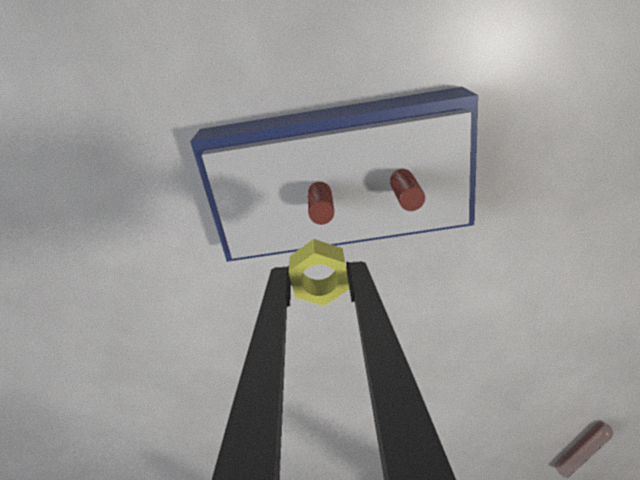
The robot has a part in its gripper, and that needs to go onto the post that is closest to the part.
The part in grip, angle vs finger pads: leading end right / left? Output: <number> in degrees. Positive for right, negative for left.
0
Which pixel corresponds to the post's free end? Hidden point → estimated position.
(321, 213)
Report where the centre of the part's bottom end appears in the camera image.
(318, 264)
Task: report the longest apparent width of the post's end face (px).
26 px
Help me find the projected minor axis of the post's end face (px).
23 px
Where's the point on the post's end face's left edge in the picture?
(308, 214)
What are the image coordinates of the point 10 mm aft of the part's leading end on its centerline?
(319, 280)
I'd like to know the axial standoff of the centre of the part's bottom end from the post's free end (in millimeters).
40.2 mm
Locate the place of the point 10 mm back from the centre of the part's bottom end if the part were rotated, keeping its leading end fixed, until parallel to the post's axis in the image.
(319, 280)
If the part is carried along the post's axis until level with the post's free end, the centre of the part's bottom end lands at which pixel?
(315, 216)
